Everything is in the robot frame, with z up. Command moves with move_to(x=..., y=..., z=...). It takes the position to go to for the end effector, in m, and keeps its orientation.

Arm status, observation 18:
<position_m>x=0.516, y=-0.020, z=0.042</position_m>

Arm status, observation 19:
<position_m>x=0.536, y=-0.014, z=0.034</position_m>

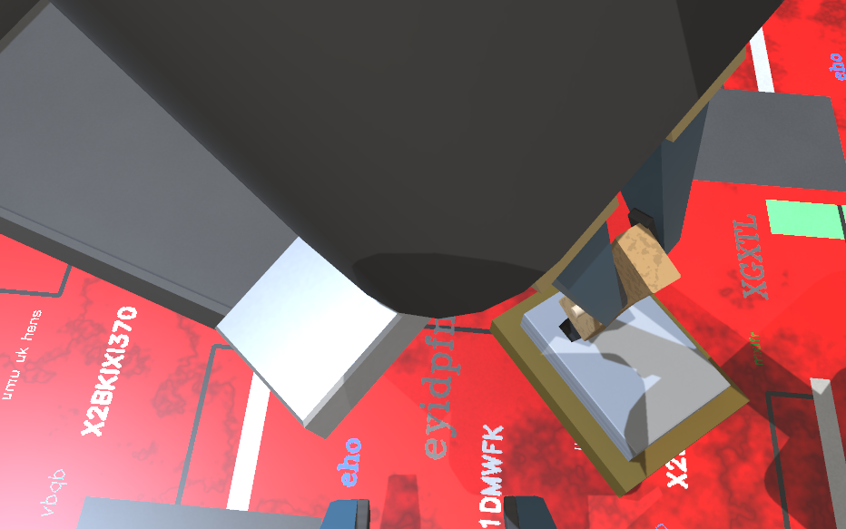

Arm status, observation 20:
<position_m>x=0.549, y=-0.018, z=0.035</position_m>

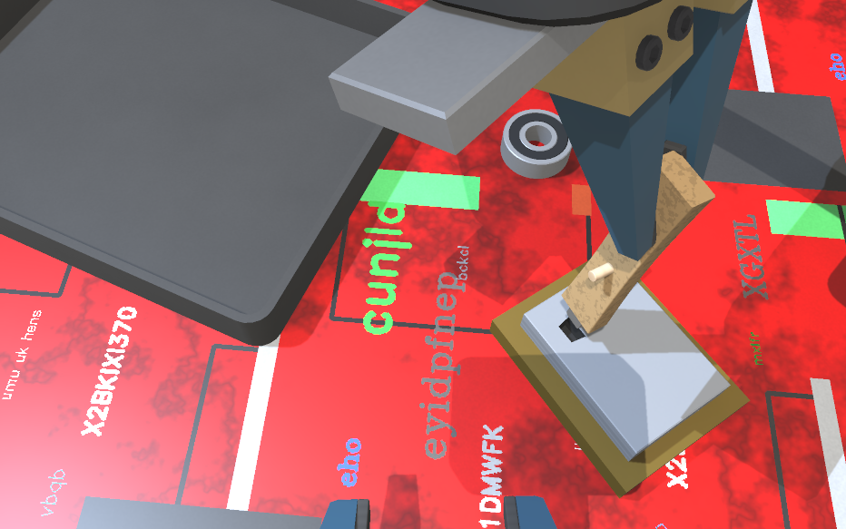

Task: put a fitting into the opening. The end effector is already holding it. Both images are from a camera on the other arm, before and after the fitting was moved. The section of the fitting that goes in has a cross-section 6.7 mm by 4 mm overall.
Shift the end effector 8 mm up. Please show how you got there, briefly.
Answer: Now at x=0.549, y=-0.018, z=0.035
Move by x=0.000, y=0.000, z=0.008
x: 0.549 + 0.000 = 0.549
y: -0.018 + 0.000 = -0.018
z: 0.035 + 0.008 = 0.043
Answer: move_to(x=0.549, y=-0.018, z=0.043)

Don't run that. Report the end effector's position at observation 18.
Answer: x=0.516, y=-0.020, z=0.042

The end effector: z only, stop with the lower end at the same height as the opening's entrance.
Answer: move_to(x=0.549, y=-0.018, z=0.028)
